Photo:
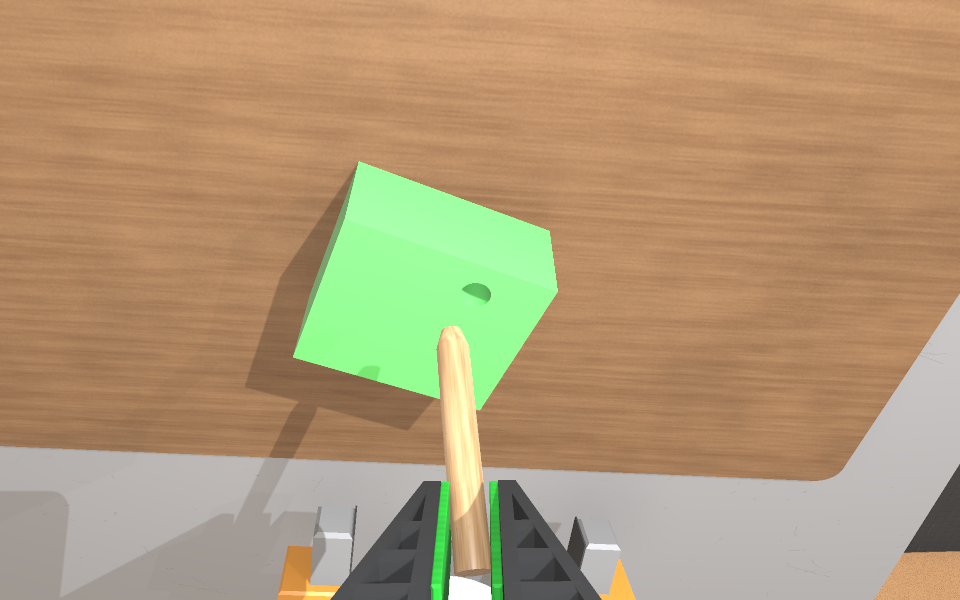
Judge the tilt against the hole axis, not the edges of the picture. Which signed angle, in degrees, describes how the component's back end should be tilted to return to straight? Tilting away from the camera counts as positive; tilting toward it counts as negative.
-19°
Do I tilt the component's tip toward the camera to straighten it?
No.
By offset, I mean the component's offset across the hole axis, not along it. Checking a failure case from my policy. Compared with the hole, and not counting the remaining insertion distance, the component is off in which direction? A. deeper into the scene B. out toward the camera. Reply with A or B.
B
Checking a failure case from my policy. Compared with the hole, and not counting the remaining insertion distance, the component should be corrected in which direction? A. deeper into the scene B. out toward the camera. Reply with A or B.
A
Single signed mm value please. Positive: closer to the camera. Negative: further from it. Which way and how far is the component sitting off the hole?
9.5
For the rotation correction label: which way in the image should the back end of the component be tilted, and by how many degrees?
Left, 6°
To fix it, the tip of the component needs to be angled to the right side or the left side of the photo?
It needs to be angled to the right side.
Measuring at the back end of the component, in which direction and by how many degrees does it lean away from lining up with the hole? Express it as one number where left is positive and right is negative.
-6°
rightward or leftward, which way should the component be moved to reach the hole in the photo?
rightward
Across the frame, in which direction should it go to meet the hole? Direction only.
right
